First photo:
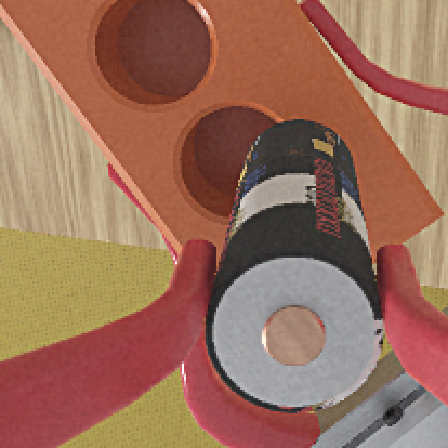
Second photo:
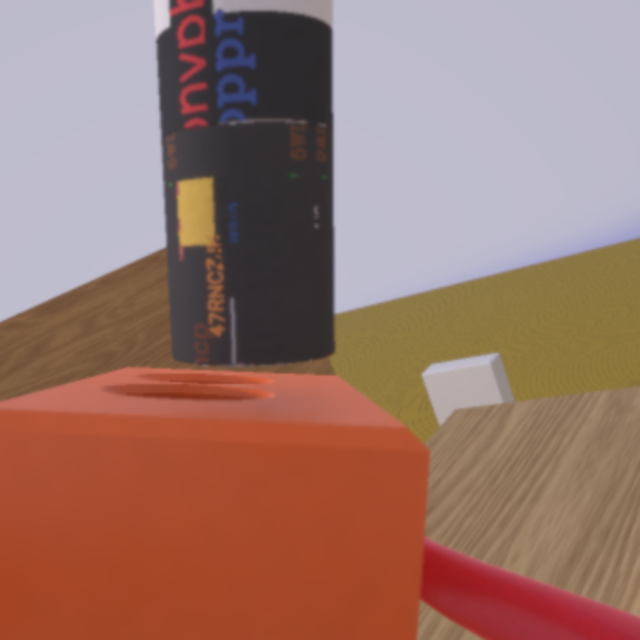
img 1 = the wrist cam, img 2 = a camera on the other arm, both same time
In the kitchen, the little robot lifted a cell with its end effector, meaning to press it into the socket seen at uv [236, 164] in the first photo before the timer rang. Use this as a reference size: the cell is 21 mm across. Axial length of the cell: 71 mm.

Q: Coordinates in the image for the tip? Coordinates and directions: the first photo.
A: (299, 173)
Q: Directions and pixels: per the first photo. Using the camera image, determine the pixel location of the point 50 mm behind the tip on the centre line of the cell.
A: (296, 270)
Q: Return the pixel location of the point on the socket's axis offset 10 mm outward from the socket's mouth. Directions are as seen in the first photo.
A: (233, 172)
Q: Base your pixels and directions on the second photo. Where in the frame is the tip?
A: (253, 356)
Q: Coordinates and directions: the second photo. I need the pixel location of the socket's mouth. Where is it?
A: (187, 391)
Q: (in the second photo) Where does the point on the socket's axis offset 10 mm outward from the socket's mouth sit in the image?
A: (189, 319)
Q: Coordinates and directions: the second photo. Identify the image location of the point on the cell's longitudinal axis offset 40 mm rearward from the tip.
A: (243, 21)
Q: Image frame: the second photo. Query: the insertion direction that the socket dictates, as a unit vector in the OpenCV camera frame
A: [-0.04, 0.99, 0.11]
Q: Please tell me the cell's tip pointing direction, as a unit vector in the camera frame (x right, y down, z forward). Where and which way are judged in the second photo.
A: [0.04, 0.98, 0.20]
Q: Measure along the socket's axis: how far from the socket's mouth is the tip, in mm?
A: 5.6 mm
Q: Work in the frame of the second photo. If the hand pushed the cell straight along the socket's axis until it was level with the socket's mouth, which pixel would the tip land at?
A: (251, 399)
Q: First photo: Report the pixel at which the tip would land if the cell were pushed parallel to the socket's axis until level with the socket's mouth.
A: (299, 168)
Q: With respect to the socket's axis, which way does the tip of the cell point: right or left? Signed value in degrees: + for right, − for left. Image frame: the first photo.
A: 0.4
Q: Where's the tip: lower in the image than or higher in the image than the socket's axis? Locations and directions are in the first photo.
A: lower
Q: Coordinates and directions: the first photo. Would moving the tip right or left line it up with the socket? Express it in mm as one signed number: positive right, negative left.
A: -12.0
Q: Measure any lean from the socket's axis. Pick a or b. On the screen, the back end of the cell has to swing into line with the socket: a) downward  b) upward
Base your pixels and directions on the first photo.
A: b
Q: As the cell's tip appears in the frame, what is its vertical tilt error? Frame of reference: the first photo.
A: Tip tilted up
